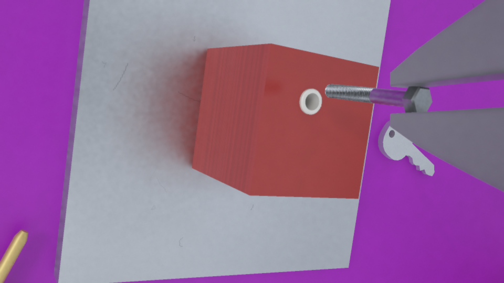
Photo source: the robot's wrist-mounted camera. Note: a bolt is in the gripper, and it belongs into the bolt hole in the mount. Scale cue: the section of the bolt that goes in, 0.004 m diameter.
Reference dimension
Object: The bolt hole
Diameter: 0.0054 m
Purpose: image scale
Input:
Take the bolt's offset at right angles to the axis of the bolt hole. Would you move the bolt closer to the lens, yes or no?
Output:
No

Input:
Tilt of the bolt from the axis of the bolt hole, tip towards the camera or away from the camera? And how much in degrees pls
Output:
towards, 2°

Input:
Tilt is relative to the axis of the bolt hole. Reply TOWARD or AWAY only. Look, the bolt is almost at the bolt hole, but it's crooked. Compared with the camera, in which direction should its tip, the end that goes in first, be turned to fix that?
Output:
AWAY

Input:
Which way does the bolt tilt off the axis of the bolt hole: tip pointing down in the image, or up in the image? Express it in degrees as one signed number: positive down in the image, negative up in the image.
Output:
-1

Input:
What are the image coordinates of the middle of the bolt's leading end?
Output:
(330, 90)

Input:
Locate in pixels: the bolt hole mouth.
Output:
(312, 101)

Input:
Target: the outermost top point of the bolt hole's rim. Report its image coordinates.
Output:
(313, 93)

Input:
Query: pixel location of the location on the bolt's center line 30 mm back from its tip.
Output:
(413, 99)

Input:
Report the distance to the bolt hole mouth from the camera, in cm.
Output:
15.3 cm

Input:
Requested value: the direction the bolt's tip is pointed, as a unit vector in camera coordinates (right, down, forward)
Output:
[-0.51, -0.16, 0.84]

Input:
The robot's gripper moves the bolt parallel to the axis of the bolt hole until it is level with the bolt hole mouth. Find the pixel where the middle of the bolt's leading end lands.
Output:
(303, 89)

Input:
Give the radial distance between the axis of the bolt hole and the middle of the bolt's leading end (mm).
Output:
5.3 mm
